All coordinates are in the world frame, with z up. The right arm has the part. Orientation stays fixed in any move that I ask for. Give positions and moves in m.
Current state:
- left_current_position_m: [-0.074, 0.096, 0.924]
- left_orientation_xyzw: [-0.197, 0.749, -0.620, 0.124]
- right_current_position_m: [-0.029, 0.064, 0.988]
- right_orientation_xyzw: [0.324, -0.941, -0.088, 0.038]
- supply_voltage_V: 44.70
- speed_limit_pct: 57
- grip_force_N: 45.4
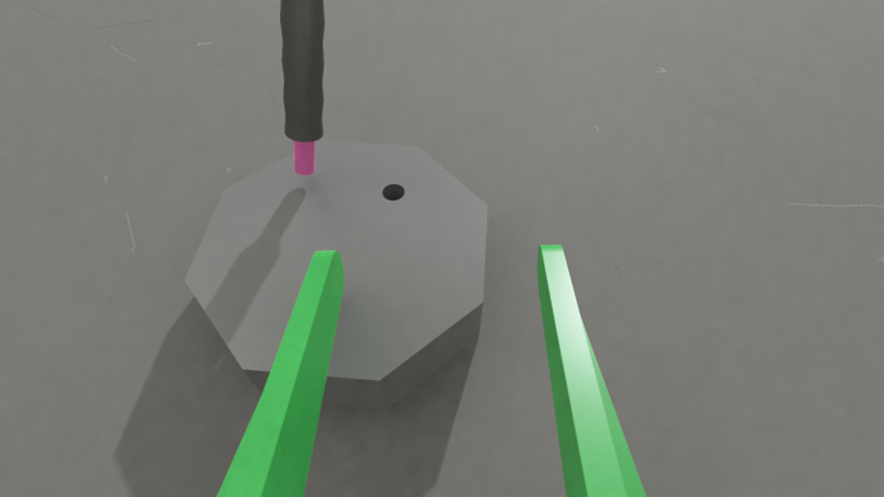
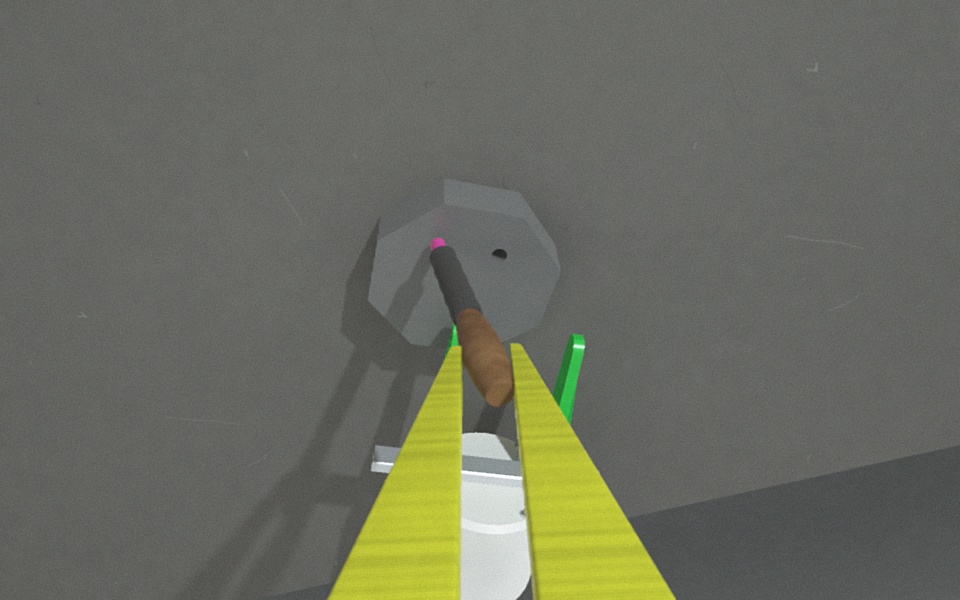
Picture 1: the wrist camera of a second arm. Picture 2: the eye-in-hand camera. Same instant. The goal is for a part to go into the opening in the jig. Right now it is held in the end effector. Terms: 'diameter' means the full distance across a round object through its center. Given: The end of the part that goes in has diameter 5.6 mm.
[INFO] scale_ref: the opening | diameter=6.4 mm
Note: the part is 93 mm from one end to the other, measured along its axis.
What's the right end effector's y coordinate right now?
0.064 m
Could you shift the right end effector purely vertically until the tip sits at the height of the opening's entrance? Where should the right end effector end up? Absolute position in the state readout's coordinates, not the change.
[-0.029, 0.064, 0.984]
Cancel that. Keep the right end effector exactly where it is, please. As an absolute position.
[-0.029, 0.064, 0.988]
